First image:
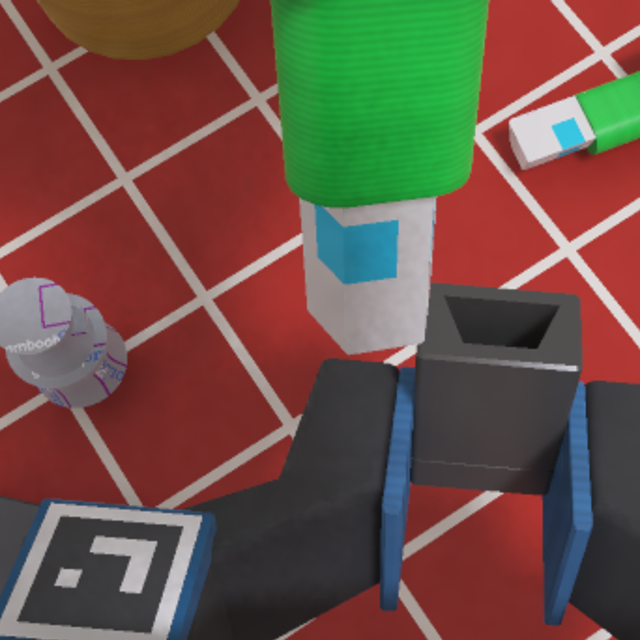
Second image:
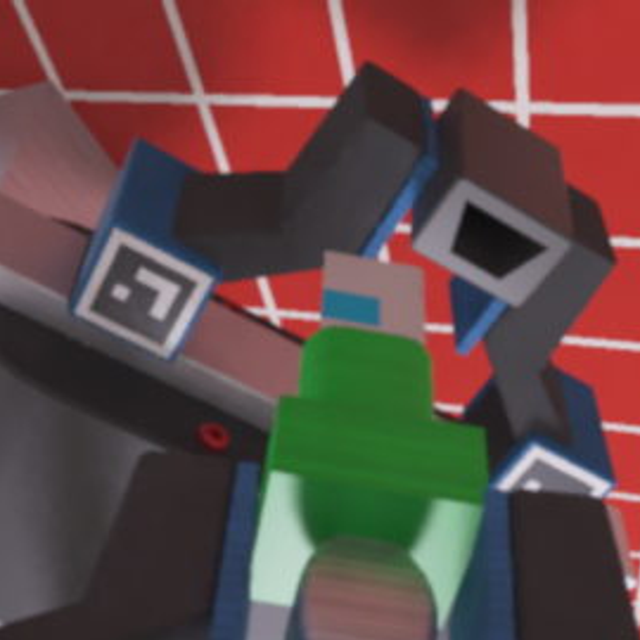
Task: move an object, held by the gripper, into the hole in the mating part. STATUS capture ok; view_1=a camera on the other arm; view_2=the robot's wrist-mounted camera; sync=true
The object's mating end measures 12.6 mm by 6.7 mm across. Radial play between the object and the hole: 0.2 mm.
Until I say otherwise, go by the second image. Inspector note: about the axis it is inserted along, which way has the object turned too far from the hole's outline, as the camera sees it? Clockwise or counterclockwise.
counterclockwise

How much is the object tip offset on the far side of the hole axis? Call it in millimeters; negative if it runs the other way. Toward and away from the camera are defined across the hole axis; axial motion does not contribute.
0.2

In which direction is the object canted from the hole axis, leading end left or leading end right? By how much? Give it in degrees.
Left, 1 deg

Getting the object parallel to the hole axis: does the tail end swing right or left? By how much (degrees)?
Left, 1 deg

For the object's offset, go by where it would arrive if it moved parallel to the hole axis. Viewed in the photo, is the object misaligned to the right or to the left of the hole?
Left

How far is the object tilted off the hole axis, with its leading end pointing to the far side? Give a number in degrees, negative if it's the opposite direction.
1

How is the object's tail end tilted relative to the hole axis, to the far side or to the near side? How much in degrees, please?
Near side, 1 deg
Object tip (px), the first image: x=377, y=327
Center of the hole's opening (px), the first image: x=501, y=322
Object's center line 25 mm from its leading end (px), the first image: x=380, y=82
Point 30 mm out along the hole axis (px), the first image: x=542, y=58
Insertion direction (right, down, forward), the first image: [-0.04, 0.56, 0.83]
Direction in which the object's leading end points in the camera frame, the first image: [-0.04, 0.59, 0.81]
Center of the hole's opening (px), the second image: x=491, y=245
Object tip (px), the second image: x=368, y=281
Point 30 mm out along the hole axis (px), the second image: x=499, y=392
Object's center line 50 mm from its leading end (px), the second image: x=361, y=558
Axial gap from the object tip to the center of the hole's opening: 6.7 mm
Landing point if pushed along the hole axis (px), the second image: x=370, y=252
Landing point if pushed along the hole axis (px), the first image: x=377, y=373

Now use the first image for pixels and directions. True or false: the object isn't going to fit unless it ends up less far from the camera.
False

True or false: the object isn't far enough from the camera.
True
